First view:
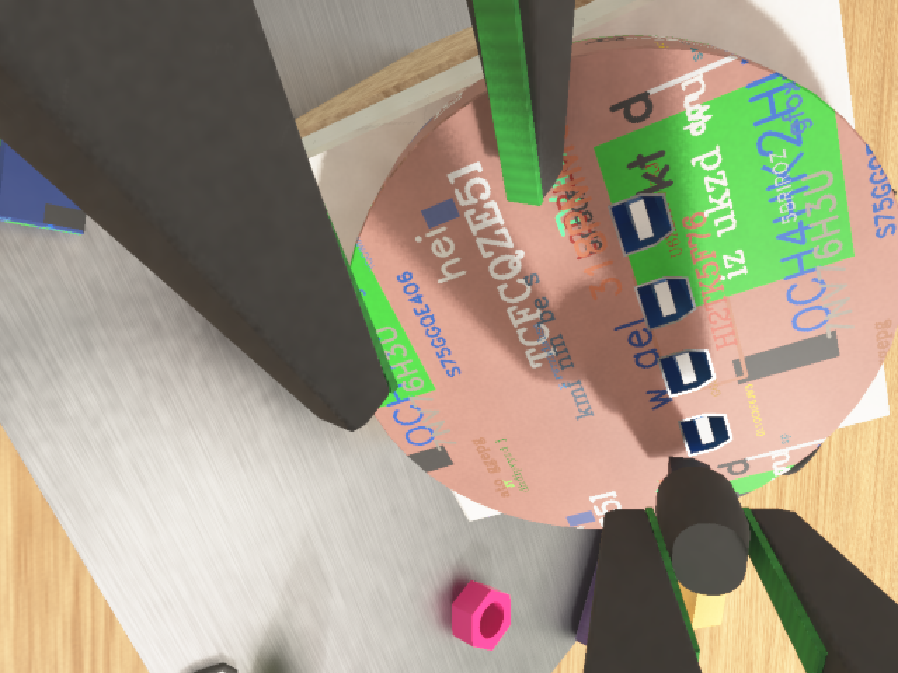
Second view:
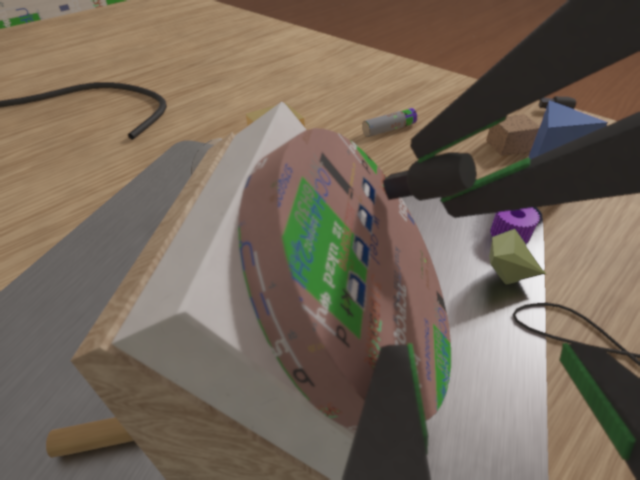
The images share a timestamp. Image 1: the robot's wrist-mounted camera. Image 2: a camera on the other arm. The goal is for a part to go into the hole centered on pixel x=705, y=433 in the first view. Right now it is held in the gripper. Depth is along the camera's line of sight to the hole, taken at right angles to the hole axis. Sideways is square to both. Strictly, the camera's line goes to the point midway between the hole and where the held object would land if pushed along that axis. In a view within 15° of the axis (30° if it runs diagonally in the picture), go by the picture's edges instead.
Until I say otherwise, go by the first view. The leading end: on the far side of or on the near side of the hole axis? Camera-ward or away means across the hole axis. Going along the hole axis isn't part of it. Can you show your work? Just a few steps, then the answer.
The first view: leading end at (687, 477), hole at (705, 433)
The second view: leading end at (389, 186), hole at (368, 189)
Let g be the gap along the axis, d the offset away from the first view's camera, and s the offset to the right in the first view
s ≈ -5.9 mm
In the first view it looks 6.7 mm out along the axis: 0.67 g + 0.75 d + 0.03 s = 6.7
In the second view it looks 7.1 mm out along the axis: 0.93 g + 0.32 d - 0.2 s = 7.1
Solving: g = 4.6 mm, d = 5.0 mm
Answer: far side
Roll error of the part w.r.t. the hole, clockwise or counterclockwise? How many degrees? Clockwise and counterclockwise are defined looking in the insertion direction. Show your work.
Across its leading end, its midline runs from (667, 475) to (708, 478)
Matched to the hole, that would run from (668, 481) to (707, 472)
So it's rolled about 20° clockwise
Answer: clockwise, 20 degrees
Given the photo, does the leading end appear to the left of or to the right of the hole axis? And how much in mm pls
left, 5.9 mm
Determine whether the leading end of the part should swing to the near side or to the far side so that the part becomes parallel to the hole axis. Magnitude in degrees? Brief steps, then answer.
If it were straight, the part would be seen about 45° from end-on
It's seen about 24° from end-on
Its back end leans 45 - 24 = 21° to the near side, so its leading end points to the far side
Answer: near side, 21 degrees
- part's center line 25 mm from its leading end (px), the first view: (705, 544)
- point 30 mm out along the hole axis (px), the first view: (759, 560)
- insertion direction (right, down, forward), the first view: [0.08, -0.53, 0.85]
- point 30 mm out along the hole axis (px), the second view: (449, 148)
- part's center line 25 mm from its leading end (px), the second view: (454, 173)
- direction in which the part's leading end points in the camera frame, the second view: [-0.69, 0.08, 0.72]
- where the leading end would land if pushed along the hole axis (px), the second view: (378, 192)
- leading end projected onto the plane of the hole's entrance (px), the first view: (681, 460)
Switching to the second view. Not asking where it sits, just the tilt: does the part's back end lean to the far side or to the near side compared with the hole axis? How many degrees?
near side, 17 degrees
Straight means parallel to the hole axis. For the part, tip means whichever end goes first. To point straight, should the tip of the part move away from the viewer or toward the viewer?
toward
